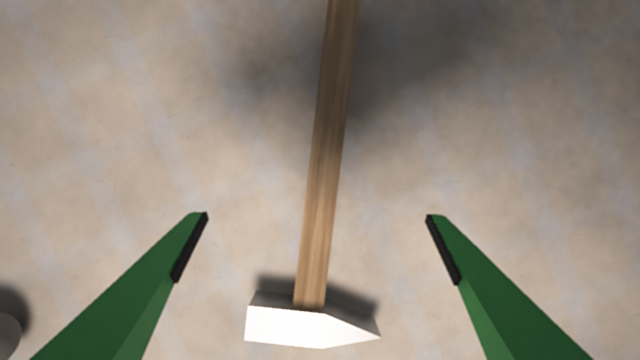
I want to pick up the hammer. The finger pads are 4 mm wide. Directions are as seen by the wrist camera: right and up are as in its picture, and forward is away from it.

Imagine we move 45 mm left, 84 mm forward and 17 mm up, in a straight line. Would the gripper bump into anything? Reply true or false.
true

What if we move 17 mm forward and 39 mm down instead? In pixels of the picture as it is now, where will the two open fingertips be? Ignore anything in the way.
(223, 299) and (410, 300)

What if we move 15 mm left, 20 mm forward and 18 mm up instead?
(191, 170) and (375, 172)

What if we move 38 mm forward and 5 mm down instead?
(236, 216) and (397, 218)

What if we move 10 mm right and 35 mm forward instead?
(255, 206) and (420, 208)

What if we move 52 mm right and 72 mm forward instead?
(334, 201) and (464, 202)

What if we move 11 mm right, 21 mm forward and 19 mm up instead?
(249, 168) and (431, 170)
